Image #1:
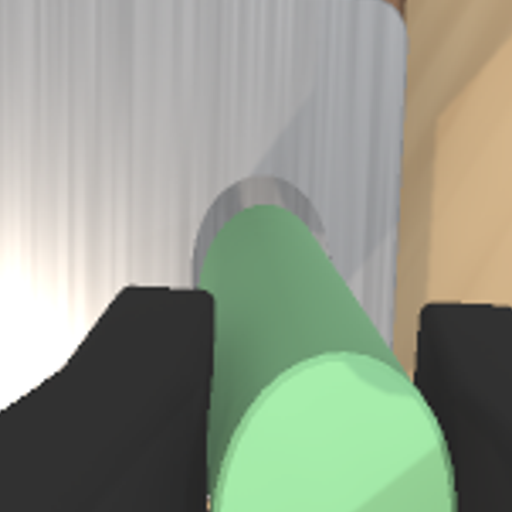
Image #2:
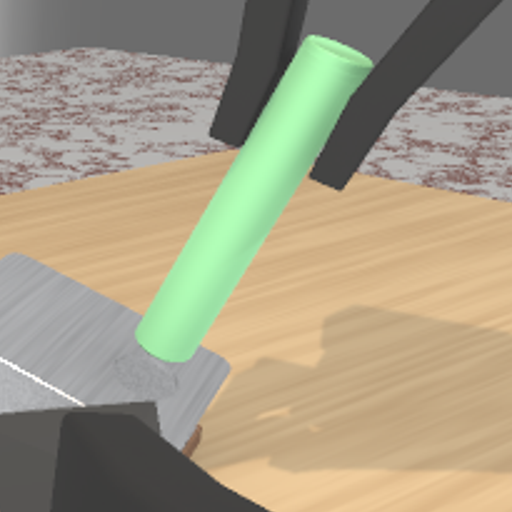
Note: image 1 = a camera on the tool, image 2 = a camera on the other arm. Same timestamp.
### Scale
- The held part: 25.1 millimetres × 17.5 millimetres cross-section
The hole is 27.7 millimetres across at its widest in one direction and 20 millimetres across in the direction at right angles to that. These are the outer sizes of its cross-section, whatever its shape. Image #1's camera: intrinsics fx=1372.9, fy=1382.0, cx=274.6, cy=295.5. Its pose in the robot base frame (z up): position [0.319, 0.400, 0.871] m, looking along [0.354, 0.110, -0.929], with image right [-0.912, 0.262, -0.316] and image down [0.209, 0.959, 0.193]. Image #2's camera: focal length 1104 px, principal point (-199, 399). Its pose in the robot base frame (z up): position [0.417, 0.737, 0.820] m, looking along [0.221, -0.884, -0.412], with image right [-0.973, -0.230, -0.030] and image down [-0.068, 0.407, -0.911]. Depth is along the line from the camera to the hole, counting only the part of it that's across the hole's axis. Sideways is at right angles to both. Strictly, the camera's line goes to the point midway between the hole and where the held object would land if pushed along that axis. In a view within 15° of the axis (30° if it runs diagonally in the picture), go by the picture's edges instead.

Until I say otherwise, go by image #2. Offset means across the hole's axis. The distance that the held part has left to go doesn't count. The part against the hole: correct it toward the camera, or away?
away

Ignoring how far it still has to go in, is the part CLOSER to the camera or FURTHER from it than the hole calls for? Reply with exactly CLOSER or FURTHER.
CLOSER

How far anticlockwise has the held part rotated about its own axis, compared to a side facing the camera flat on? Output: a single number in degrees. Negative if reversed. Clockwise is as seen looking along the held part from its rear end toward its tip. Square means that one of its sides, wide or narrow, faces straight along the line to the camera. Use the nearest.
-4

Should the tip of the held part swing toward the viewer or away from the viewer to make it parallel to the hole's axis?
Away

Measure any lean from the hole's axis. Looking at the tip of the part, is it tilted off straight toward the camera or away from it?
Toward

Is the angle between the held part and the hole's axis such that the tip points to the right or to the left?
Left
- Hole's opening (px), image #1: (261, 271)
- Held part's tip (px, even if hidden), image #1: (262, 296)
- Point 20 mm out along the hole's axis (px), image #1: (264, 301)
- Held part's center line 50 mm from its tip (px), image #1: (291, 387)
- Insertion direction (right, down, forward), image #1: [-0.03, -0.21, 0.98]
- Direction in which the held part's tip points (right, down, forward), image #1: [-0.07, -0.18, 0.98]
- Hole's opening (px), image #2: (146, 375)
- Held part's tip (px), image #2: (163, 343)
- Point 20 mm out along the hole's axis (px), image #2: (176, 320)
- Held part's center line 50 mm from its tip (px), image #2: (254, 192)
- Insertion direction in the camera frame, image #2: [-0.27, 0.79, 0.55]
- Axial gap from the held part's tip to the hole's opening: 12.2 mm
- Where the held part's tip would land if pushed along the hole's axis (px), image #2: (145, 376)
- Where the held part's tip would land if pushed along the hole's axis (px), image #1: (260, 278)
